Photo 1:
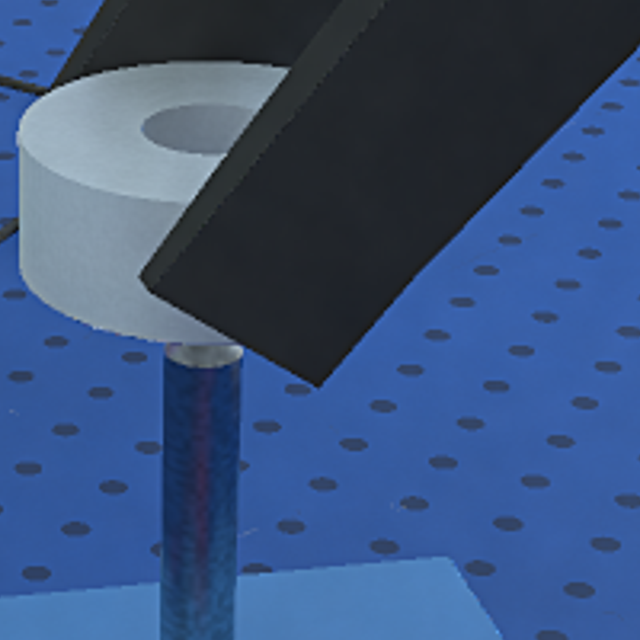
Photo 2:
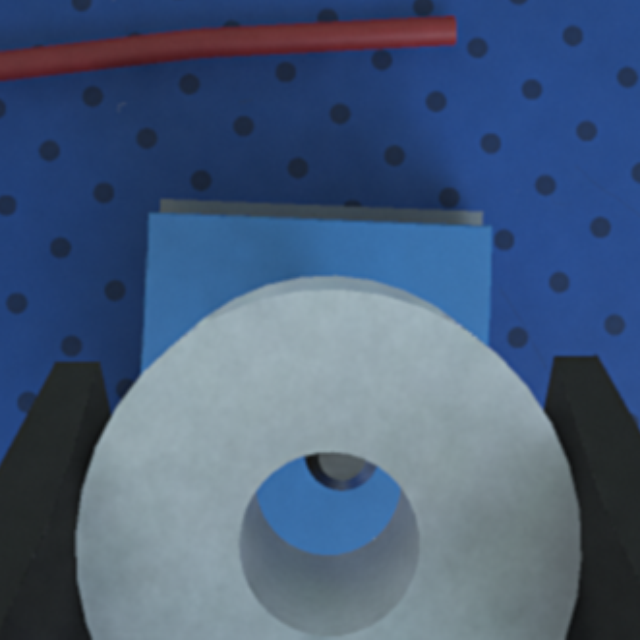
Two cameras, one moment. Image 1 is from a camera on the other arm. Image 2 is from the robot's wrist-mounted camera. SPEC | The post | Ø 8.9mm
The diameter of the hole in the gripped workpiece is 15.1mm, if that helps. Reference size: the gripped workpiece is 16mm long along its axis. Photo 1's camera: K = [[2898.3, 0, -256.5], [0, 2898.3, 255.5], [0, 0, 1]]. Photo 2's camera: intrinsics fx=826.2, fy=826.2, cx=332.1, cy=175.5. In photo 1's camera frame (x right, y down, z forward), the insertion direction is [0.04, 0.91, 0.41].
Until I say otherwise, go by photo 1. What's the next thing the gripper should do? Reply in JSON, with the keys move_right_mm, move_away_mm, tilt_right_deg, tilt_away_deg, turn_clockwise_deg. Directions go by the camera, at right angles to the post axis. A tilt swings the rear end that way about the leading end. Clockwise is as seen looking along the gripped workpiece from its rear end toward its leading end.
{"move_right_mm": -0.2, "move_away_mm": 1.7, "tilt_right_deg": 0, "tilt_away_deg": 0, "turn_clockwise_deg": 0}

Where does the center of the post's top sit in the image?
(203, 336)

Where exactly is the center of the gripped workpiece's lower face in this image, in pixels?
(206, 264)

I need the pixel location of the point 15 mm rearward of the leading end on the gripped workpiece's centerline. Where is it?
(209, 141)

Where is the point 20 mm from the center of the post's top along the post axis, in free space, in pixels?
(207, 174)

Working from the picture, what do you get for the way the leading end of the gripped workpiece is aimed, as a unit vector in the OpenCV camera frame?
[0.04, 0.91, 0.41]

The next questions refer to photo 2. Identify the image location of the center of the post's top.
(342, 456)

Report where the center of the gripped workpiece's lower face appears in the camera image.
(328, 480)

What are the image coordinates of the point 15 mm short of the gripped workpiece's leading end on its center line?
(329, 536)

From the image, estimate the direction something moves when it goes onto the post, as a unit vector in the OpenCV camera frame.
[-0.01, 0.05, 1.00]

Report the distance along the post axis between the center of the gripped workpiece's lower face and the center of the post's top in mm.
10 mm

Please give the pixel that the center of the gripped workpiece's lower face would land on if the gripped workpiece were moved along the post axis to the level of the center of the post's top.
(328, 453)

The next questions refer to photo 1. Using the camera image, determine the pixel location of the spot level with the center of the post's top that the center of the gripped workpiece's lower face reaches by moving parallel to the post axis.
(205, 342)
